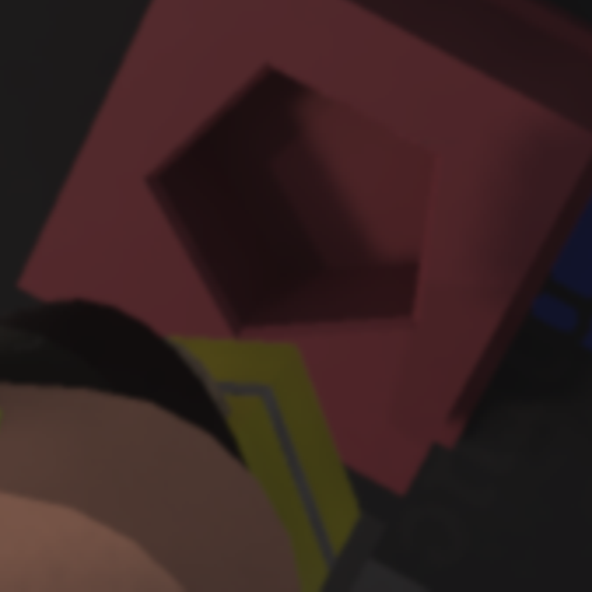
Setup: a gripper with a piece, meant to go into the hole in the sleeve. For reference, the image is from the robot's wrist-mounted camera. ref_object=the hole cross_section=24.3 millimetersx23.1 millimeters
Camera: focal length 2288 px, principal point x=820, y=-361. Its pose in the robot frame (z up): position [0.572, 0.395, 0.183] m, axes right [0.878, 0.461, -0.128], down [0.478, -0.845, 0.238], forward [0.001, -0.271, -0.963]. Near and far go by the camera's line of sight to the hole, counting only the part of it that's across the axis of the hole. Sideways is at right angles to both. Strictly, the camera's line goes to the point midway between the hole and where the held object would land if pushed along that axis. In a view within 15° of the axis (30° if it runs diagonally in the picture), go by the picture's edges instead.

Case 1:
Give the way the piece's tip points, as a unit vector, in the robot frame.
[0.00, -0.04, -1.00]
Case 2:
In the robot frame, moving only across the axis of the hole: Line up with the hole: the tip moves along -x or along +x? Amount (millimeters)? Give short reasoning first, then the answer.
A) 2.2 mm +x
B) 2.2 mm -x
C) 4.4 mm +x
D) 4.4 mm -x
Move right ≈ -5.0 mm, along [0.99, -0.11, 0.00]
Move to the far side ≈ -4.8 mm, along [-0.11, -0.99, 0.00]
x: -5.0 × 0.99 + -4.8 × -0.11 = -4.4 mm
Answer: D
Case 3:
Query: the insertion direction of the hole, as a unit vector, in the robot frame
[0.00, 0.00, -1.00]
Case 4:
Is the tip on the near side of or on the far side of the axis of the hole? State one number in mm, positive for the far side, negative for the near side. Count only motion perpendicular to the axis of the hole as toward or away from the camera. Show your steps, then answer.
Tip at x=215, y=451, hole at x=300, y=214
Gap along the axis ≈ 23.2 mm
Pushed straight in, it lands at x=322, y=289
Its miss has a component of 50.5 px to the far side
Scale that way ≈ 10.51 px/mm
Offset = 50.5 / 10.51 = 4.8 mm
Answer: 4.8
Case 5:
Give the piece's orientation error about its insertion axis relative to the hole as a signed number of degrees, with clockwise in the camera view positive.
-28°
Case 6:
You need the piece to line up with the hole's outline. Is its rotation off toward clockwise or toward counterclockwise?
It's off toward counterclockwise.
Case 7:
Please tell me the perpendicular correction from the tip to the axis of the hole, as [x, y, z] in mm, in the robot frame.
[-4.5, 5.3, 0.0]
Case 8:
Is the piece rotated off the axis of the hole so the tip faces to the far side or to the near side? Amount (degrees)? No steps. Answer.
Far side, 2°
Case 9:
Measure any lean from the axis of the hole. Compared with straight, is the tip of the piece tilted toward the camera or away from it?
The tip is tilted 2° away from the camera.
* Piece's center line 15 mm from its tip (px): x=132, y=573
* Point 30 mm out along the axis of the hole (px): x=151, y=420
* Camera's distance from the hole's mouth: 19.9 cm
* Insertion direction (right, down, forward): [0.13, -0.24, 0.96]
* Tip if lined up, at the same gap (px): x=190, y=367
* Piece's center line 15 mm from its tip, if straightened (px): x=129, y=581
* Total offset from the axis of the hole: 6.9 mm
